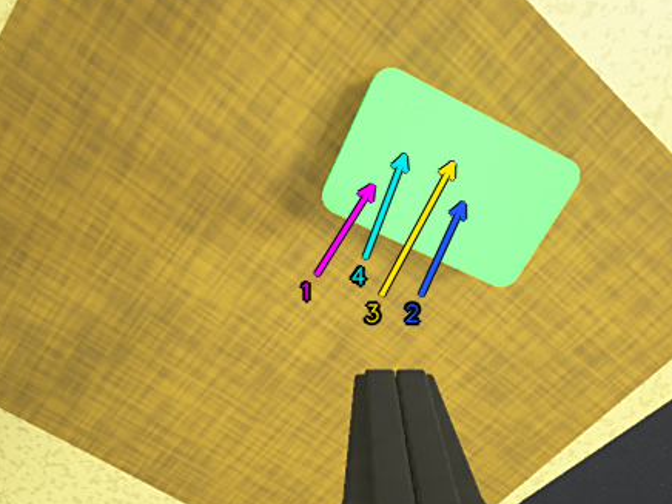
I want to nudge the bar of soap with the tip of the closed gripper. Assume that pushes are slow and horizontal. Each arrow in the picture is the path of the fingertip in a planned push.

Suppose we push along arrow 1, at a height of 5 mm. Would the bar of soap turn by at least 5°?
Yes.
